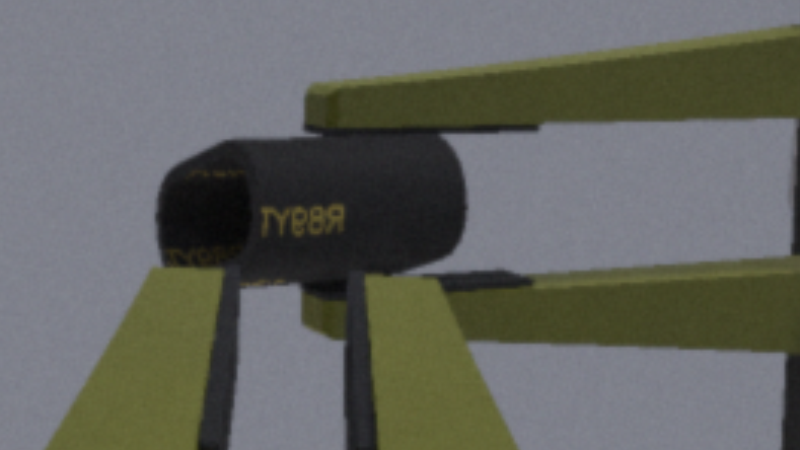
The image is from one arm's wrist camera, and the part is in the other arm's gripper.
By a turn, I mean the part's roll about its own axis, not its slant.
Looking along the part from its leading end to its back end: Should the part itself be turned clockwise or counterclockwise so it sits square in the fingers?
Clockwise

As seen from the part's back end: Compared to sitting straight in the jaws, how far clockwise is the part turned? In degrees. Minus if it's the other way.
18.8
